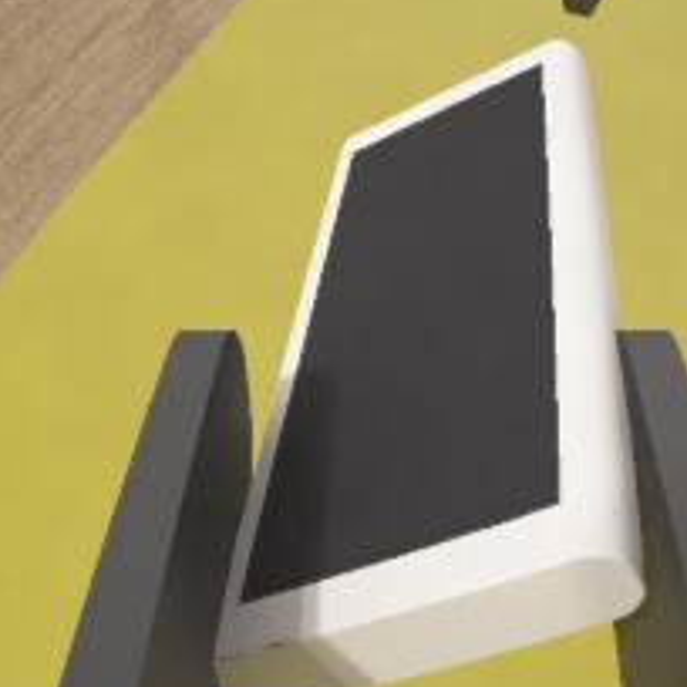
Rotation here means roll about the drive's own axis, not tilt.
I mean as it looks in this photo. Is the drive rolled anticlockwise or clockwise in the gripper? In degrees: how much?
anticlockwise, 29.9°
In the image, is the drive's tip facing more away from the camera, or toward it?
away
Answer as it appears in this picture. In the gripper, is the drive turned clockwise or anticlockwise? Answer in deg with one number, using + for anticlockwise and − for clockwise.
29.9
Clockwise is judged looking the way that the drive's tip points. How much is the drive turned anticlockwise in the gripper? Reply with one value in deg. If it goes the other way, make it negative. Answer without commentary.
29.9
